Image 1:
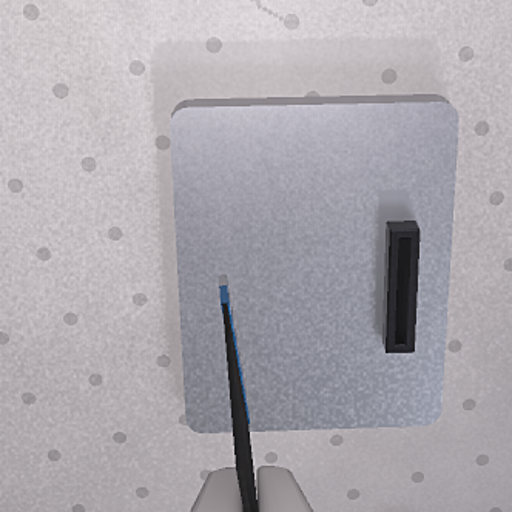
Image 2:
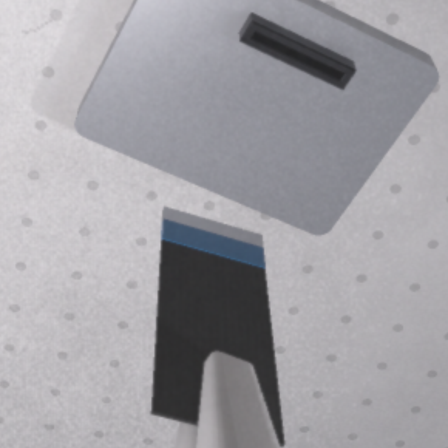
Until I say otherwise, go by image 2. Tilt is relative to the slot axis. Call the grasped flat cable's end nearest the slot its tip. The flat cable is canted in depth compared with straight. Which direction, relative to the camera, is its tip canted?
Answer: Away from the camera
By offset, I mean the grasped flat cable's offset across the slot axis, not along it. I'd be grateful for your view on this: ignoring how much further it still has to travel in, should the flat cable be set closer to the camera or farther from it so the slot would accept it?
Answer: closer
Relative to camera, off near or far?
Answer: Far
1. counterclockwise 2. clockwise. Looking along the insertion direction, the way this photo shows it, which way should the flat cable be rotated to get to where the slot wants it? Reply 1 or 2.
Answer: 2
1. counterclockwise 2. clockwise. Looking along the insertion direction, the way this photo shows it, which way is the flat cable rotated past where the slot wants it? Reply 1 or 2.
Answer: 1
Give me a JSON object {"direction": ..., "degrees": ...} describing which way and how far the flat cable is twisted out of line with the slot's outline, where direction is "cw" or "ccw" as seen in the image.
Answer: {"direction": "ccw", "degrees": 7}
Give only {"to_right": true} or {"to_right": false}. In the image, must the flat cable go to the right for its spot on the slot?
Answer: {"to_right": true}
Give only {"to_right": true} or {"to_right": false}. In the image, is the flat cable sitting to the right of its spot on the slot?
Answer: {"to_right": false}
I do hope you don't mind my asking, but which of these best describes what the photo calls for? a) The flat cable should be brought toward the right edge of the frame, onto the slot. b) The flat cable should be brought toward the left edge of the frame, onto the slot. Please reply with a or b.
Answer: a
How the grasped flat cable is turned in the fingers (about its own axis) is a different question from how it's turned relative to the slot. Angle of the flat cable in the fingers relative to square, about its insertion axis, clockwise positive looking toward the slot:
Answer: -7°
